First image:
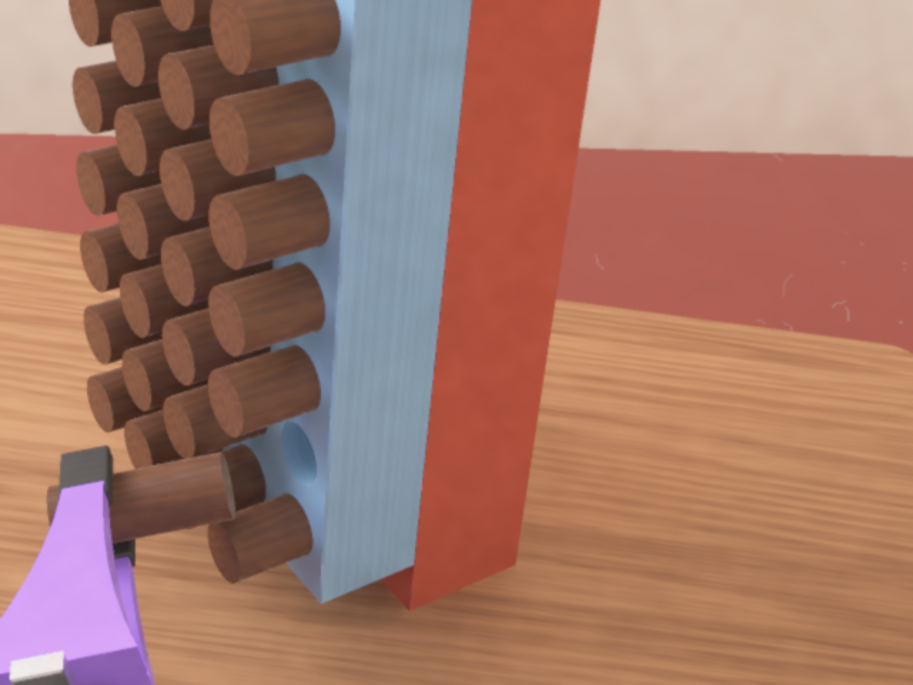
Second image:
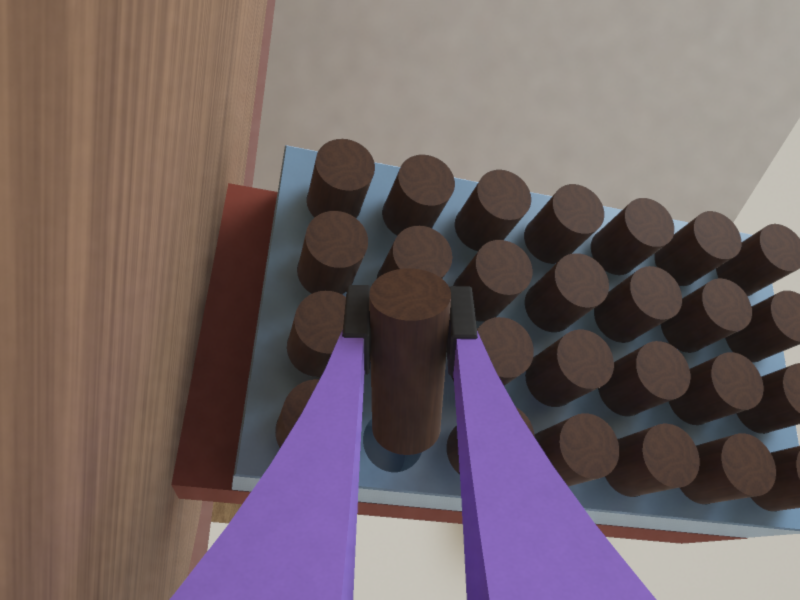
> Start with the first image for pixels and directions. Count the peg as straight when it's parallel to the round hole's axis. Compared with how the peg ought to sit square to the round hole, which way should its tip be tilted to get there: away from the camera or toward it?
Away from the camera
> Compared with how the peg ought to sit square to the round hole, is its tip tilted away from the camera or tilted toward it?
Toward it
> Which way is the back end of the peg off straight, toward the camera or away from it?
Away from the camera, by 29°.
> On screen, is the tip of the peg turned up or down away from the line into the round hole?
down
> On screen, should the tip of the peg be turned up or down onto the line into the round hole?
up
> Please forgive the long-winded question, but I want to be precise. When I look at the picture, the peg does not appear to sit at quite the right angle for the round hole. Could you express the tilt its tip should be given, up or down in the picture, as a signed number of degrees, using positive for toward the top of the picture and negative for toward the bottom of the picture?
+9°
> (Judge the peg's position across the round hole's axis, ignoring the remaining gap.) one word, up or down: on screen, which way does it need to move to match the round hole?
up
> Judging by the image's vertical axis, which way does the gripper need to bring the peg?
Up
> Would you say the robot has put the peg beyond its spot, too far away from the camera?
Yes
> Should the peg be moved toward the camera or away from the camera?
toward the camera
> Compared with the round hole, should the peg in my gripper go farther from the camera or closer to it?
It should go closer to the camera.
